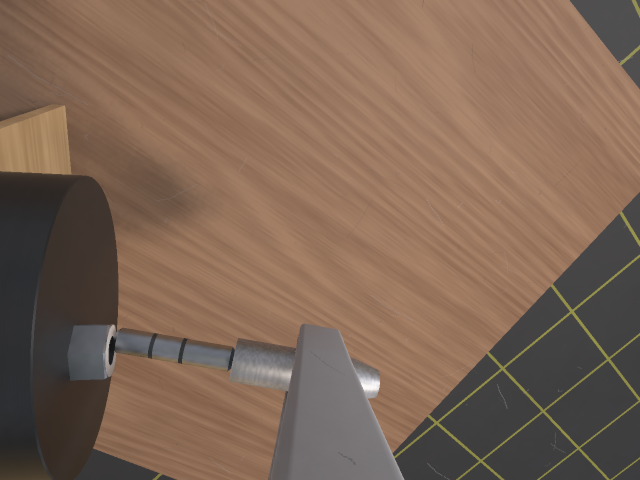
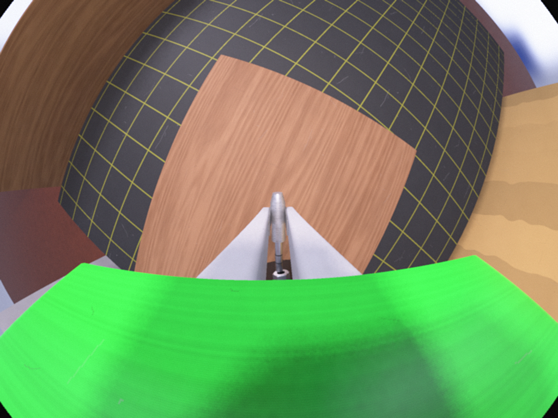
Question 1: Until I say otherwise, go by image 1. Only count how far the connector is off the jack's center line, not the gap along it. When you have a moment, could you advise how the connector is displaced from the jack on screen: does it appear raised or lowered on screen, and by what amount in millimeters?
Raised, 2.7 mm

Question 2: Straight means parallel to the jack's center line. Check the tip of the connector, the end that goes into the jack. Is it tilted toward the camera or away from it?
Away from it

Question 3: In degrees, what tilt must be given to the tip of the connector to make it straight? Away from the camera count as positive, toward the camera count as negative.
-5°

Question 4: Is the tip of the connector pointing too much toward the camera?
No

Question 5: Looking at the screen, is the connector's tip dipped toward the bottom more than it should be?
No
